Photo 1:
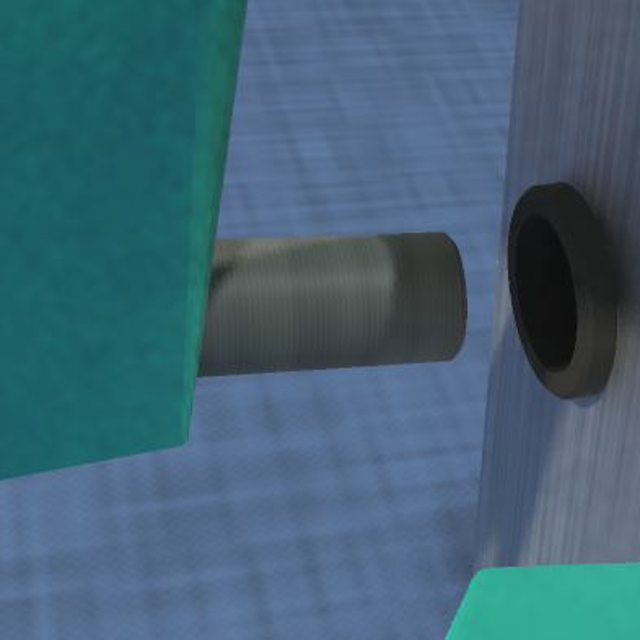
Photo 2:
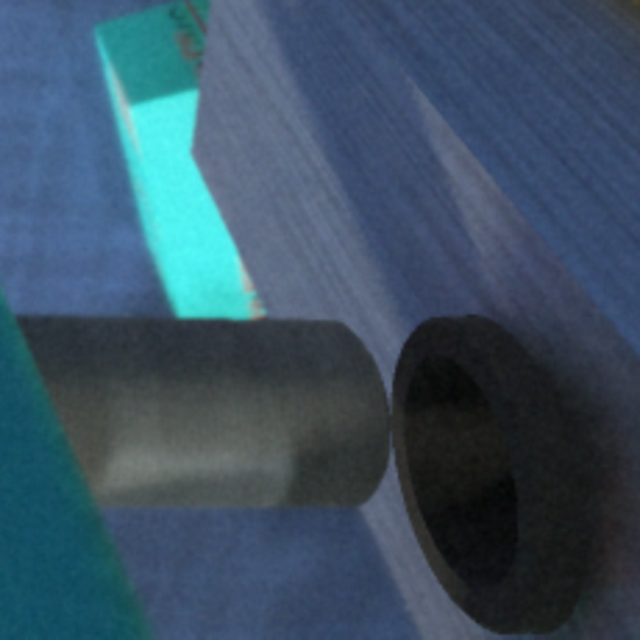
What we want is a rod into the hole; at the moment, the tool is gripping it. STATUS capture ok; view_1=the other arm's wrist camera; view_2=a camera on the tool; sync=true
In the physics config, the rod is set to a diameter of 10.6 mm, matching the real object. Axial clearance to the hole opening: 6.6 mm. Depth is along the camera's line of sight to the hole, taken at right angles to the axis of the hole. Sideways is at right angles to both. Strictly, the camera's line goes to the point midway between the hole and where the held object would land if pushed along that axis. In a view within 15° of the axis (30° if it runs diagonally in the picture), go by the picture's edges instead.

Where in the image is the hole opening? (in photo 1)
[545, 294]

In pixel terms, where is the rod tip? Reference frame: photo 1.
[452, 296]

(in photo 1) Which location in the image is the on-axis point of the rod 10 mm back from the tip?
[329, 302]

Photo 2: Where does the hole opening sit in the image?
[456, 468]

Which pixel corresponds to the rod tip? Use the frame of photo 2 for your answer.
[348, 411]

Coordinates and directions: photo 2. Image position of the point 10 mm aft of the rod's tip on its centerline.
[187, 409]

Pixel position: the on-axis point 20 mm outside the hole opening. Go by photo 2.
[126, 481]

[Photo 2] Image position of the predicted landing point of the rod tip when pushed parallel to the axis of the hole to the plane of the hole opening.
[457, 407]

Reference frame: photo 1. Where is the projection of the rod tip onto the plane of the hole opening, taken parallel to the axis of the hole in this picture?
[527, 285]

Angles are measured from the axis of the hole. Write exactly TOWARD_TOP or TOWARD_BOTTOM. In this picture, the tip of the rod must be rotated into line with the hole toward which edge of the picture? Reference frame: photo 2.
TOWARD_TOP

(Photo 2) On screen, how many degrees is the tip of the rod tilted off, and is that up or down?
2°, down

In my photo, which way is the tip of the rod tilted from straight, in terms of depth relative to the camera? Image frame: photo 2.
Away from the camera

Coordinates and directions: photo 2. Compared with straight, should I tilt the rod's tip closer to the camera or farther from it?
Closer to the camera.

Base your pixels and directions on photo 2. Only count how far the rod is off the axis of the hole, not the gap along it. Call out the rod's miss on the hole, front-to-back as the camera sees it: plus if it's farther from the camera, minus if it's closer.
-1.7 mm

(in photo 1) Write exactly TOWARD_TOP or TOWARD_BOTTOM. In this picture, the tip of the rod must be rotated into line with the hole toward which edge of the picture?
TOWARD_TOP
